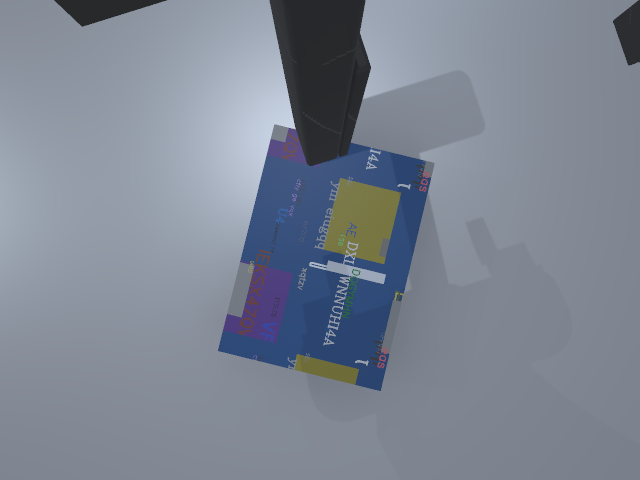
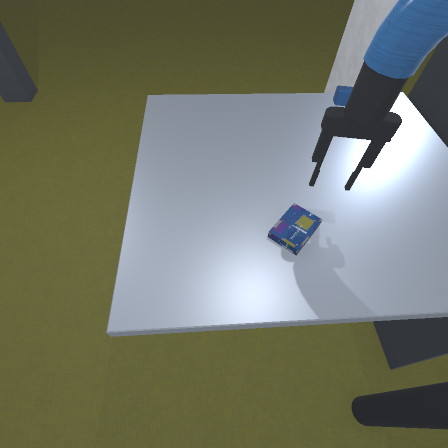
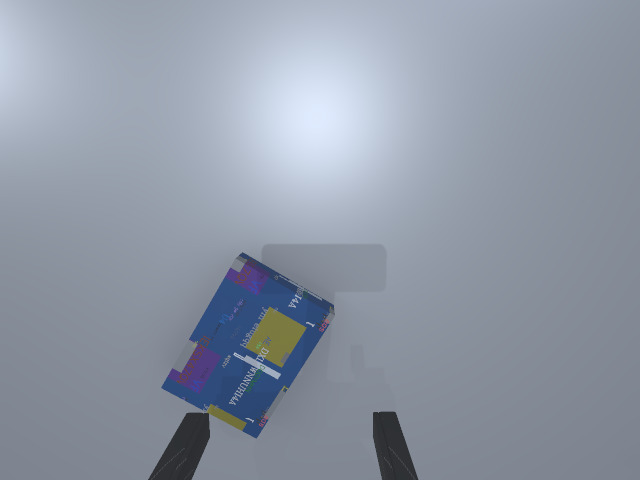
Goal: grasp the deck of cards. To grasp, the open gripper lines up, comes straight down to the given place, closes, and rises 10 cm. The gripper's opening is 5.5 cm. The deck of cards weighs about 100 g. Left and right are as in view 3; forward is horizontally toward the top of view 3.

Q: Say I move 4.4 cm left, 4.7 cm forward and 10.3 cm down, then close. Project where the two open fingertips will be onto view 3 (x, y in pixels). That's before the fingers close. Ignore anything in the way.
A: (185, 240) and (276, 239)

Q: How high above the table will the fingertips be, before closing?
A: 1.3 cm

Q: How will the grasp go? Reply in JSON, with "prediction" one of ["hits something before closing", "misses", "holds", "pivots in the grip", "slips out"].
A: {"prediction": "misses"}

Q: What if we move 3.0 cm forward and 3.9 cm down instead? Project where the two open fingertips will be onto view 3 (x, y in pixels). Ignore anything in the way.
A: (233, 302) and (360, 301)

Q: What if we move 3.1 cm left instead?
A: (116, 424) and (279, 423)

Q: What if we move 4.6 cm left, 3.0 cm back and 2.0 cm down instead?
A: (116, 458) and (251, 457)

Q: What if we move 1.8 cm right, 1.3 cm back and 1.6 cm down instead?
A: (269, 427) and (411, 427)
